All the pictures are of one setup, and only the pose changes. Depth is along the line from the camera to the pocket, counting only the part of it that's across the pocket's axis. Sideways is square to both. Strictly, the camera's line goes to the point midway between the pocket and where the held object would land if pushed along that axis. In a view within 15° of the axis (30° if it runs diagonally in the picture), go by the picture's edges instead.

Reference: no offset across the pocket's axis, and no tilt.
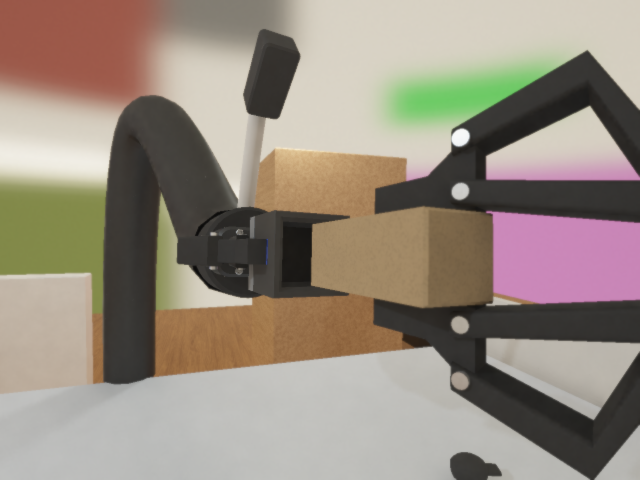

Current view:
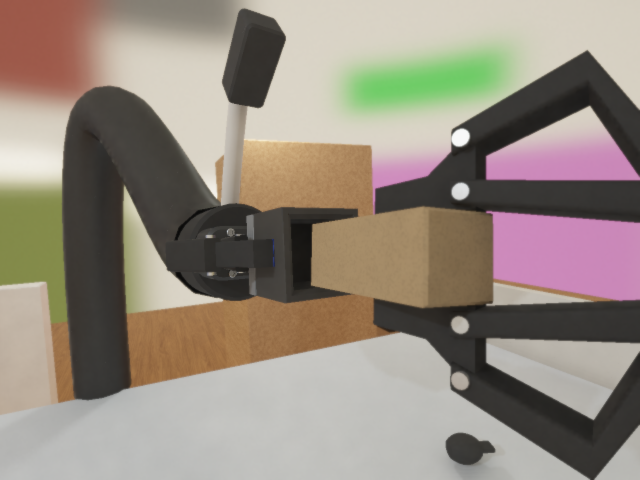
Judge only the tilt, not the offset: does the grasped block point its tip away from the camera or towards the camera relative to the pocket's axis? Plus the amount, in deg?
Away, 5.4 deg

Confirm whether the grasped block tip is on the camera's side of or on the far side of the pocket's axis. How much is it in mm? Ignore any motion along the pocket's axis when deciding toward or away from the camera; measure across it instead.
Far side, 0.1 mm

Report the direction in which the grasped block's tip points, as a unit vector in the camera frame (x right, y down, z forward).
[-0.43, 0.03, 0.90]

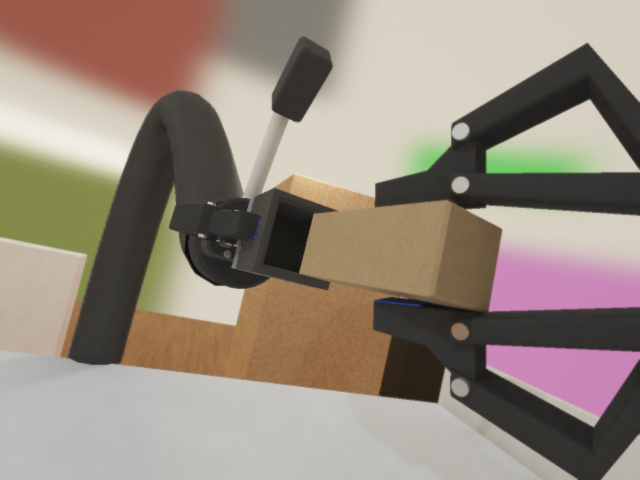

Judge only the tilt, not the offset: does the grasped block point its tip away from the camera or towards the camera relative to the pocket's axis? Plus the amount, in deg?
Towards, 6.1 deg

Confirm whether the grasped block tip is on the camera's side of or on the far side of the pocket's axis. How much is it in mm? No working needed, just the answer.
Far side, 1.2 mm

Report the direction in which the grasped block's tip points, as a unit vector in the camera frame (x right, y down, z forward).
[-0.53, -0.01, 0.85]

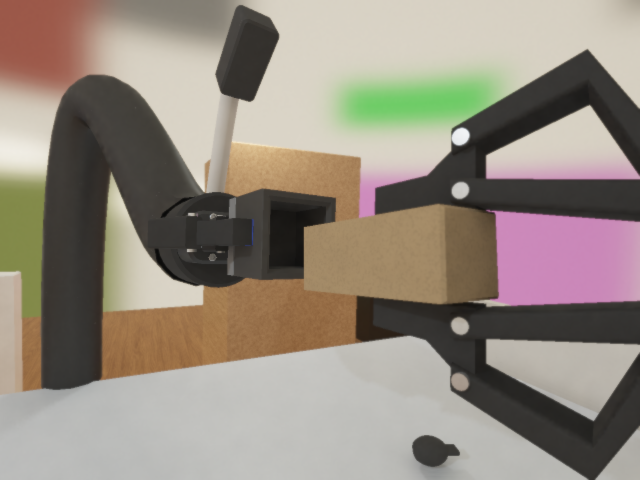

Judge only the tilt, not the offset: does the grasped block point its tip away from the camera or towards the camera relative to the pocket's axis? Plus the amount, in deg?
Towards, 0.1 deg

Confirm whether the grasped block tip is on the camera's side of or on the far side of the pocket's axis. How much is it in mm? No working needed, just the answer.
Camera's side, 0.6 mm

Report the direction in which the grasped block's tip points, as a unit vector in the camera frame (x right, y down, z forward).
[-0.55, 0.06, 0.83]

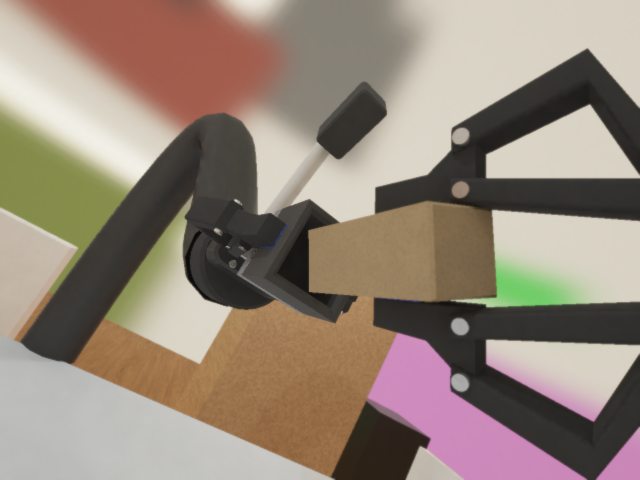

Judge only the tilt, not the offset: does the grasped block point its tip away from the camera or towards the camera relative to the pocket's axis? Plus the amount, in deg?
Towards, 1.4 deg

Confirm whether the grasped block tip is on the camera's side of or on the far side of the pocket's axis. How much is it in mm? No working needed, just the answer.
Camera's side, 0.1 mm

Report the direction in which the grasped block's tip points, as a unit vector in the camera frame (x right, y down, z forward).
[-0.47, 0.09, 0.88]

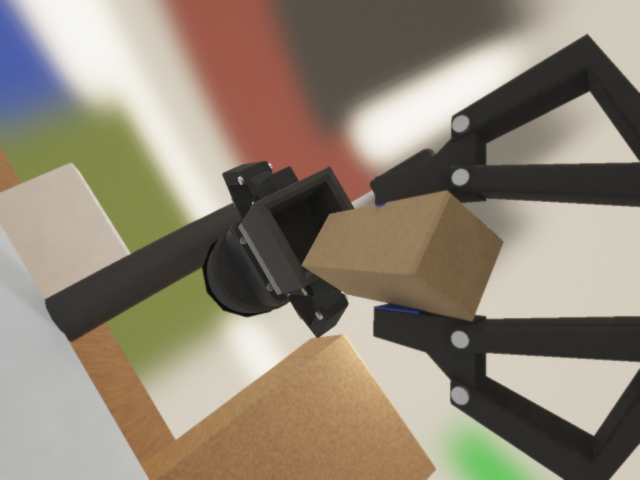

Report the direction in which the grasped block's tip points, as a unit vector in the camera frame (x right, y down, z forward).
[-0.43, 0.03, 0.90]

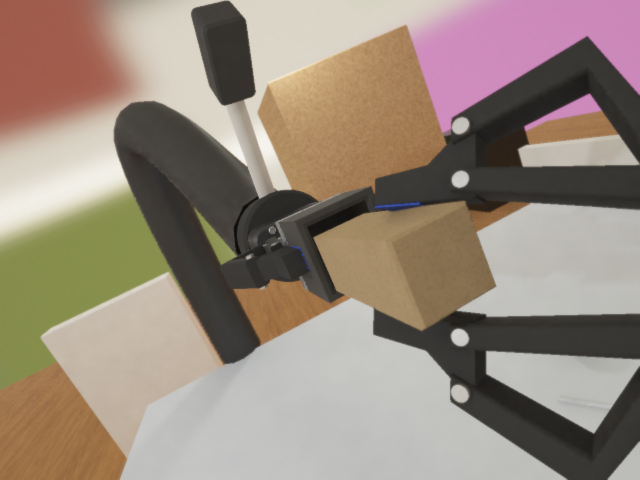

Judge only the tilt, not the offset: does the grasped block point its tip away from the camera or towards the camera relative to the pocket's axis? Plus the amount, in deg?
Away, 1.9 deg

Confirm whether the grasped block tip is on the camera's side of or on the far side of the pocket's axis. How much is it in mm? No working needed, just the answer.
Camera's side, 4.2 mm

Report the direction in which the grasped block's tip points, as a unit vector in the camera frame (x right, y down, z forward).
[-0.27, -0.02, 0.96]

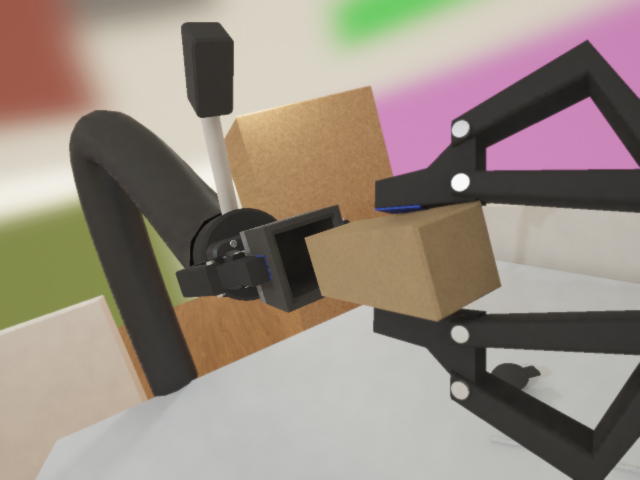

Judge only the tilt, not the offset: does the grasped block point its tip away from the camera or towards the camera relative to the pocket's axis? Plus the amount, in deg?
Away, 0.1 deg

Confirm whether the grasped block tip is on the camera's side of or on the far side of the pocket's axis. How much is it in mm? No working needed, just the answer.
Far side, 1.4 mm

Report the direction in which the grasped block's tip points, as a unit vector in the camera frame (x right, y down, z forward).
[-0.43, 0.04, 0.90]
